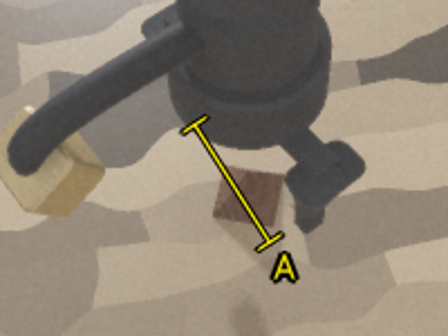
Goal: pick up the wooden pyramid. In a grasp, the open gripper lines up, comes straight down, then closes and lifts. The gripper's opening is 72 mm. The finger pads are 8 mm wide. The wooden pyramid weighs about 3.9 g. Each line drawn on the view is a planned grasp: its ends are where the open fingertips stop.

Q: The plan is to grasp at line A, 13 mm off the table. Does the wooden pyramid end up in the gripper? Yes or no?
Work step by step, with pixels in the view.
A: Open fingertips: (194, 124) and (269, 242)
Way in: clear.
The fingers overlap it by 6 mm from their tips.
They meet a corner or a slope.
That's too steep for friction to hold.
Answer: No
